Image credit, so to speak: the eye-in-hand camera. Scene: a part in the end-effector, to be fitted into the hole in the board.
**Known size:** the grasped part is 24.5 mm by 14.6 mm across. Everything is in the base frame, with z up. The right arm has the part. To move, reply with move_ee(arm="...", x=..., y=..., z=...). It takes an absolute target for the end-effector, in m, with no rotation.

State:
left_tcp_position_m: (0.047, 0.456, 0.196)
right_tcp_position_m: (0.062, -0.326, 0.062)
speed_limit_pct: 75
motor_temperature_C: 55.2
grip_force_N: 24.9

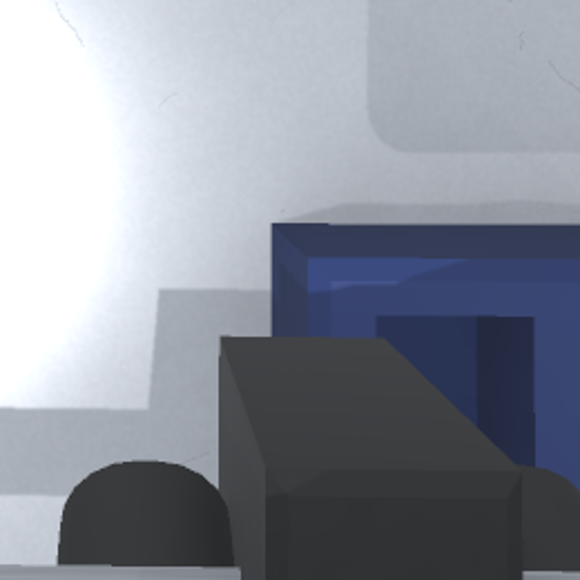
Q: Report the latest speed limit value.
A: 75%

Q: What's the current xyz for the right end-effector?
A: (0.062, -0.326, 0.062)
